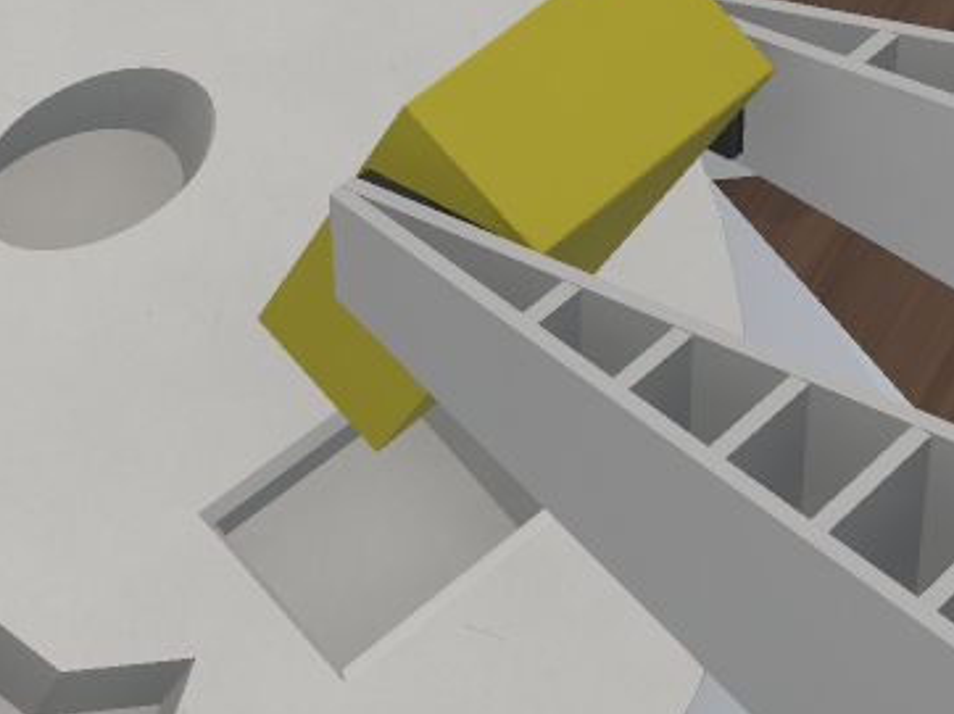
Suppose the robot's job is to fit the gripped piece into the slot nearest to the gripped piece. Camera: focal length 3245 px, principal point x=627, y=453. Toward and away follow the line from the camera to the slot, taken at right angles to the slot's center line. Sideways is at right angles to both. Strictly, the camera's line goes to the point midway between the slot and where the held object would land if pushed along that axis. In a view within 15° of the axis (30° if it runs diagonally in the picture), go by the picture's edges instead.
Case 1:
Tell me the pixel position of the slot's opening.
x=398, y=501

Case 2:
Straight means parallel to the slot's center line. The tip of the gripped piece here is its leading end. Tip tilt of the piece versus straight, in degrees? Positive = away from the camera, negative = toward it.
+3.2°

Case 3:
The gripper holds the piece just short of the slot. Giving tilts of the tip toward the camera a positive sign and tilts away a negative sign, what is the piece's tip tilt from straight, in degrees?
-3.2°

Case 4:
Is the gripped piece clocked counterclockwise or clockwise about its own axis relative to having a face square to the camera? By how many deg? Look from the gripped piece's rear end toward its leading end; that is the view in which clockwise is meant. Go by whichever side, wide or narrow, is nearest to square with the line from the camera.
11.4 deg clockwise

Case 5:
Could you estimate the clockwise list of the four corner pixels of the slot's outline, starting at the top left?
x=219, y=516, x=447, y=348, x=569, y=487, x=347, y=664

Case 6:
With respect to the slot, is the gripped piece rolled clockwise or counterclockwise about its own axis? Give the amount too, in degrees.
1.7 deg counterclockwise

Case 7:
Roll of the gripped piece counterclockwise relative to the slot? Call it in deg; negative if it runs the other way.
1.7

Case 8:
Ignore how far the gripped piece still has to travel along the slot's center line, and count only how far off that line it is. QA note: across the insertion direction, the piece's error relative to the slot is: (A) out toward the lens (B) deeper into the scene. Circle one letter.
B

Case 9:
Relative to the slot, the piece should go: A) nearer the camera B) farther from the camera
A

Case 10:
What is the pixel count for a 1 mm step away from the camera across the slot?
7.4

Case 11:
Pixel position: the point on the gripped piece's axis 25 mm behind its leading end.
x=505, y=200

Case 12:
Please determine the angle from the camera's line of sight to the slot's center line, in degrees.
30.8

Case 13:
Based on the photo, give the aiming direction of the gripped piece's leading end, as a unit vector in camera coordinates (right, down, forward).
[-0.37, 0.36, 0.86]

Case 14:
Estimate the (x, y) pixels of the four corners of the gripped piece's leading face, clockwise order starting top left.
x=256, y=319, x=477, y=150, x=591, y=277, x=375, y=454

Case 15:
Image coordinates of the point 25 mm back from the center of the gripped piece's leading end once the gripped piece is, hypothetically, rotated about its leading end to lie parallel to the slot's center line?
x=508, y=188

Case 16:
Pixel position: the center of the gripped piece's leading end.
x=428, y=298

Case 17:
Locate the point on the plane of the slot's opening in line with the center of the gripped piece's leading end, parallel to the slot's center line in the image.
x=337, y=422

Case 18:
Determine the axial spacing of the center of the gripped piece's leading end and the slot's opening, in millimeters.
32.3
